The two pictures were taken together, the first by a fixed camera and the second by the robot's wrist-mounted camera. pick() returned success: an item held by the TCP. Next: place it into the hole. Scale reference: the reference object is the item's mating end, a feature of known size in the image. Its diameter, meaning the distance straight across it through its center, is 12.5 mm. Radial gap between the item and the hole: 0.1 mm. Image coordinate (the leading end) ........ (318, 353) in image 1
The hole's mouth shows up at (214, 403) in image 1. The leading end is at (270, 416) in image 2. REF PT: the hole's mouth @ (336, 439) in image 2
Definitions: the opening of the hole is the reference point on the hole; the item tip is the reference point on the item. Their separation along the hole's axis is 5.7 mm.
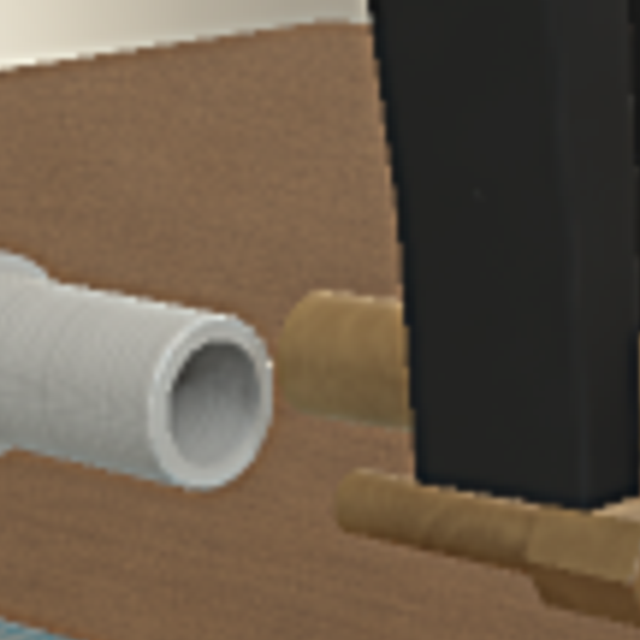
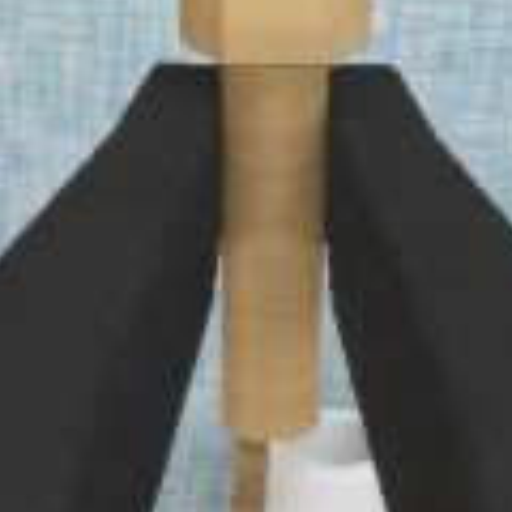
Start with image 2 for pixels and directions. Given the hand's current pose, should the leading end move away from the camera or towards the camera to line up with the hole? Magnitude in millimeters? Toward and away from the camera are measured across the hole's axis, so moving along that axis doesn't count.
away, 4.9 mm

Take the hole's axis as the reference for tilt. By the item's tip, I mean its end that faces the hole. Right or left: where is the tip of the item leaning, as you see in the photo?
right

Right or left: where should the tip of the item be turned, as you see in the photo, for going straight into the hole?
left
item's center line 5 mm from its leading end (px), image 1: (356, 359)
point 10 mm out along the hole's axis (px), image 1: (286, 419)
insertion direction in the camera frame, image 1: [-0.76, -0.14, 0.64]
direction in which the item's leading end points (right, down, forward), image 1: [-0.78, -0.11, 0.61]
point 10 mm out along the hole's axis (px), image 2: (341, 375)
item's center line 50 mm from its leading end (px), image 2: (275, 41)
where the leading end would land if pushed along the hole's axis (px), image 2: (268, 453)
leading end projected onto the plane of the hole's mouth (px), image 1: (277, 345)
